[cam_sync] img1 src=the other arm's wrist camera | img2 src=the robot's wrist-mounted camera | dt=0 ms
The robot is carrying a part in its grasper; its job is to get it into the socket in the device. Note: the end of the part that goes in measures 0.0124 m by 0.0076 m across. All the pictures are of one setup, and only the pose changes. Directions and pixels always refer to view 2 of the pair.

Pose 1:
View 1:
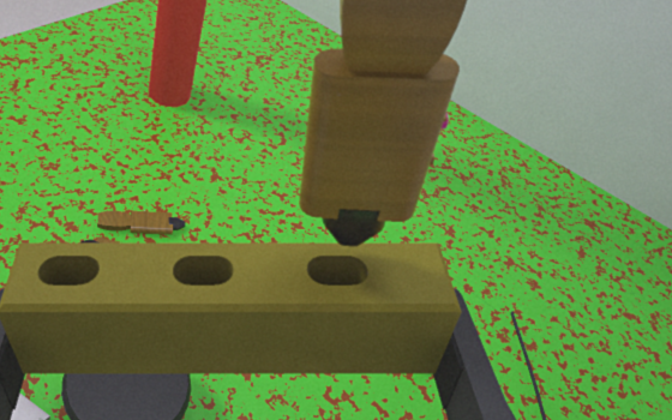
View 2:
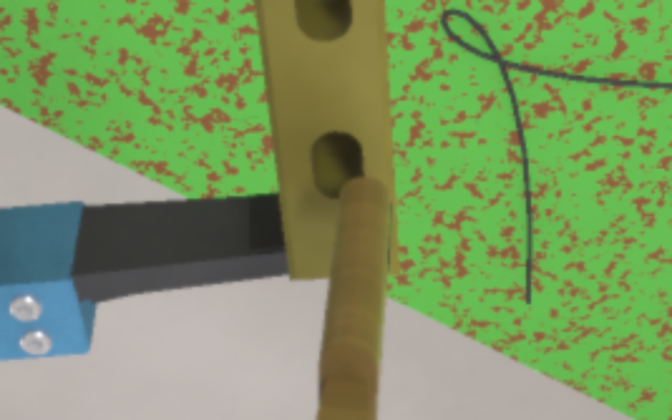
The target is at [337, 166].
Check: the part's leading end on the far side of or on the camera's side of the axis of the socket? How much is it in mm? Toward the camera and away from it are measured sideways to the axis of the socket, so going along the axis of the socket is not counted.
2 mm to the far side
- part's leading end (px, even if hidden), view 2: [368, 194]
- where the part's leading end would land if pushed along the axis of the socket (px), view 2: [368, 177]
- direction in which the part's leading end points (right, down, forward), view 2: [0.09, -0.63, 0.77]

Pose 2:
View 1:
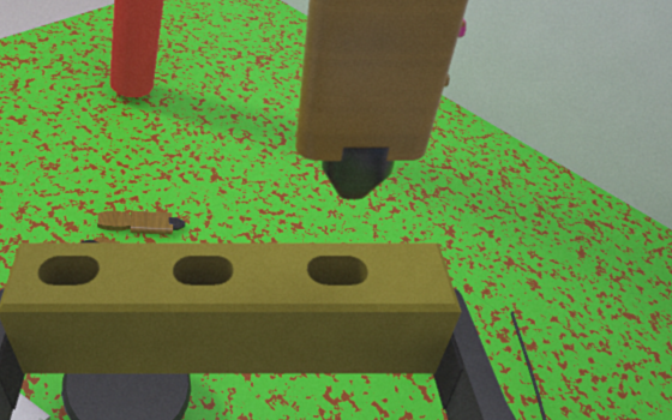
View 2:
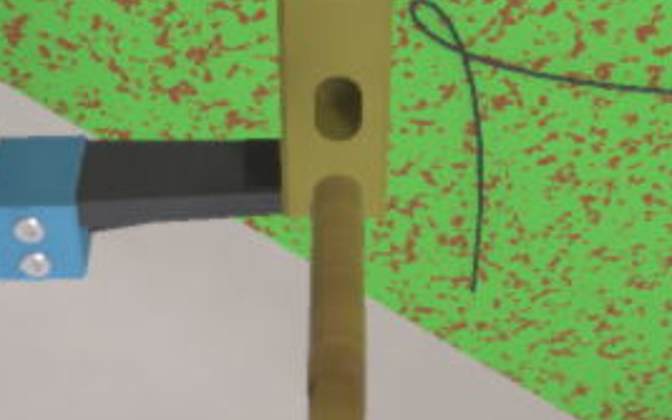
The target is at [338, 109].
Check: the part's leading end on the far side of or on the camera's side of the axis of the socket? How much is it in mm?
0 mm
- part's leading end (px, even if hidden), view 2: [337, 191]
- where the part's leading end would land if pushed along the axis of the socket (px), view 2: [338, 109]
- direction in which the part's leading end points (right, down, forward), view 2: [0.02, -0.64, 0.77]

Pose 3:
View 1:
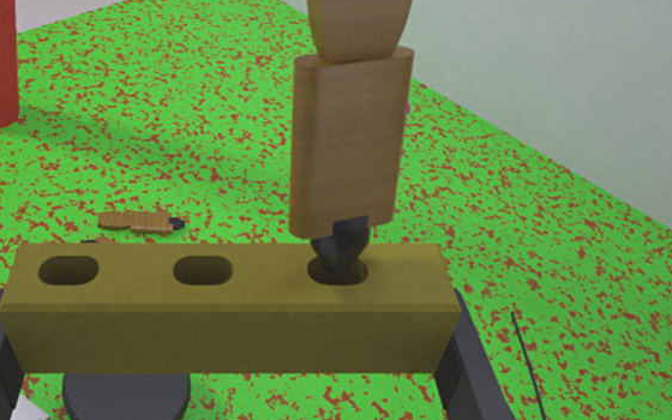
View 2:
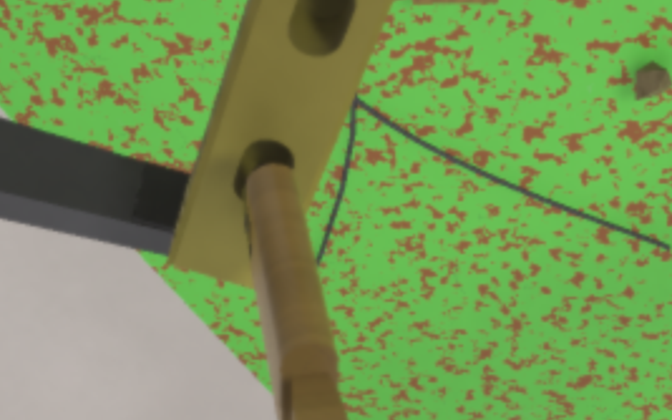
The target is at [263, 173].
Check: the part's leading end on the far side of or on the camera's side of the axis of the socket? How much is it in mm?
0 mm
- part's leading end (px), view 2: [263, 177]
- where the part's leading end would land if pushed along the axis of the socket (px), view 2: [264, 173]
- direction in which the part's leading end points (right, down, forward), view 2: [-0.15, -0.67, 0.73]

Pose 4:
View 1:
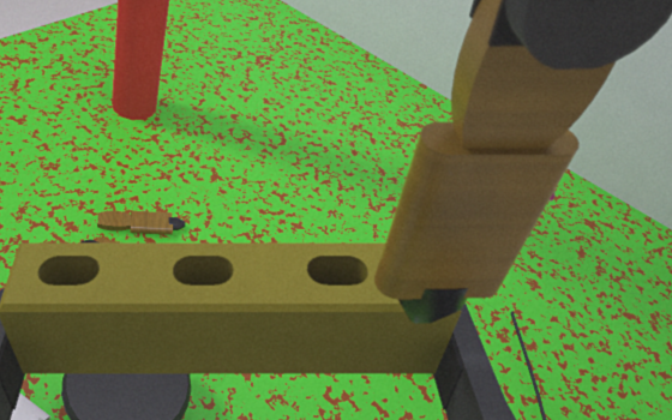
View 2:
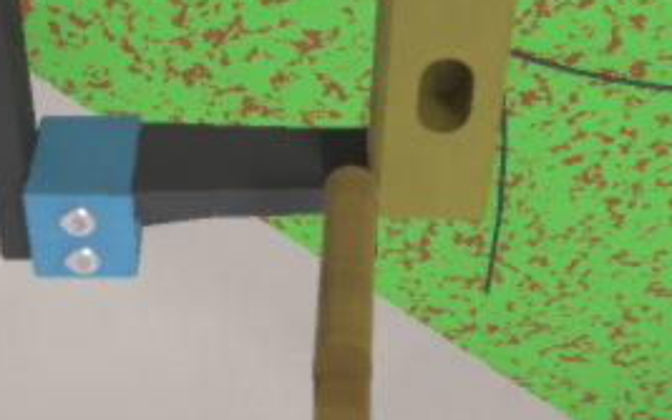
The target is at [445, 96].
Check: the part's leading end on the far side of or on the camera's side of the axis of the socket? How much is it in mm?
13 mm to the far side
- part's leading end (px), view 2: [353, 180]
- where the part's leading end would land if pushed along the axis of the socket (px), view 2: [353, 173]
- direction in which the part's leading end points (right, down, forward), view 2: [0.06, -0.66, 0.75]

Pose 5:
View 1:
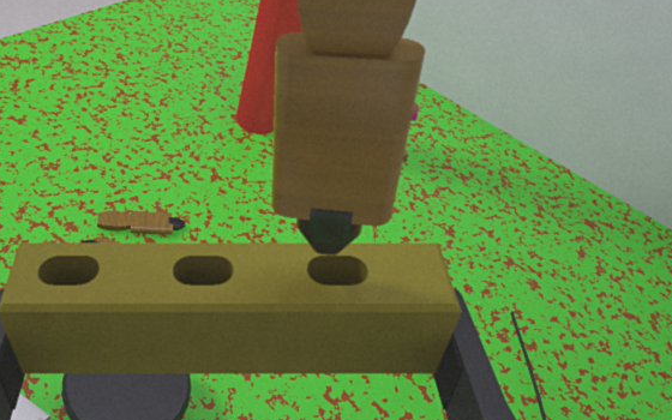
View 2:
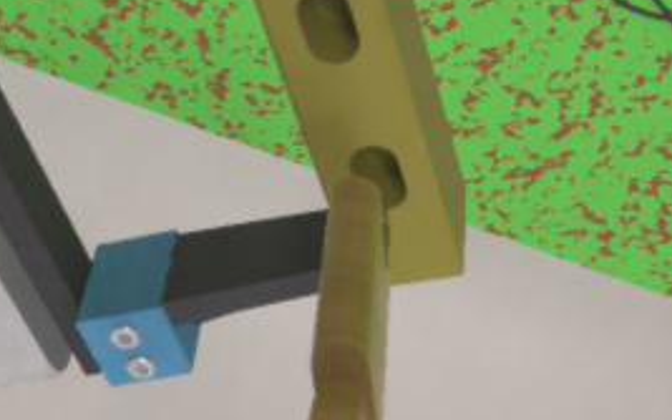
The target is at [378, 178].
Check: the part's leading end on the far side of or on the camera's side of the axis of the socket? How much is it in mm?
3 mm to the camera's side
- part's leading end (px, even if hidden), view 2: [364, 193]
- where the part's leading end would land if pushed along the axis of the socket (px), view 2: [368, 163]
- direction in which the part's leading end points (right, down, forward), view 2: [0.08, -0.63, 0.77]
